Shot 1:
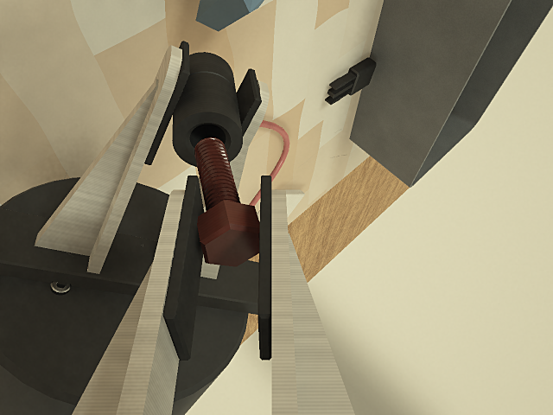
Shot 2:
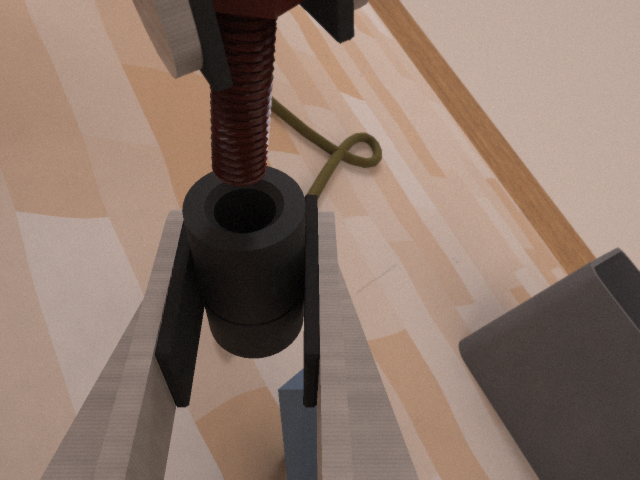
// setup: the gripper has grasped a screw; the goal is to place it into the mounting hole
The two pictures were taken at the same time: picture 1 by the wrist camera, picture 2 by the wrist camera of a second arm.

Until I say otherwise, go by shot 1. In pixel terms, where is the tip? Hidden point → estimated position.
(209, 149)

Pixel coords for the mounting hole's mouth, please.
(208, 141)

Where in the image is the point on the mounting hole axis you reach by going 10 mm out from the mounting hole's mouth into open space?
(210, 175)

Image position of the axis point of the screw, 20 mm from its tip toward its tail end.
(228, 227)

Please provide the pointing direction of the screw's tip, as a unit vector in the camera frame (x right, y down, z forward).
[-0.25, -0.71, 0.66]

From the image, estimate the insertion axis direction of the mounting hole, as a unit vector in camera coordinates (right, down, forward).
[-0.14, -0.71, 0.69]

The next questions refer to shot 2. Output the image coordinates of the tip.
(239, 169)

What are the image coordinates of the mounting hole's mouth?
(244, 204)

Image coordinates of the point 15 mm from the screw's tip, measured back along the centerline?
(242, 38)

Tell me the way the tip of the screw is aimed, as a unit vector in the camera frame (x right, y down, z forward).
[-0.13, 0.68, 0.72]

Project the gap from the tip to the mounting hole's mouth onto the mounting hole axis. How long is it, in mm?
4.1 mm

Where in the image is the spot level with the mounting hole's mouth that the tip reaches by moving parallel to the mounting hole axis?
(242, 196)

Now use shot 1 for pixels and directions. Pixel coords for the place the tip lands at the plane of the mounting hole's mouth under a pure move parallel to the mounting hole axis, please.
(208, 136)

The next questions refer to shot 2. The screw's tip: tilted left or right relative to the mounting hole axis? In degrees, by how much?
Left, 6 degrees

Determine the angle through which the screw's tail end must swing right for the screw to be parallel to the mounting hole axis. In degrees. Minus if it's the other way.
-6

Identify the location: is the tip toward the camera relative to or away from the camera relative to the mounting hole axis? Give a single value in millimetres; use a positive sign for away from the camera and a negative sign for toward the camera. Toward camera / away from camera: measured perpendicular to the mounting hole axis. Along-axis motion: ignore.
1.3

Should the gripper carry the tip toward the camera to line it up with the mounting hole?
Yes

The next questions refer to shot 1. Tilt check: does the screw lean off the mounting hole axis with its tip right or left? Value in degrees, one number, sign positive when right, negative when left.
-6

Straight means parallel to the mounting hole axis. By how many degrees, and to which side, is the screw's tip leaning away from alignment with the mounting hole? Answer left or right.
6 degrees, left
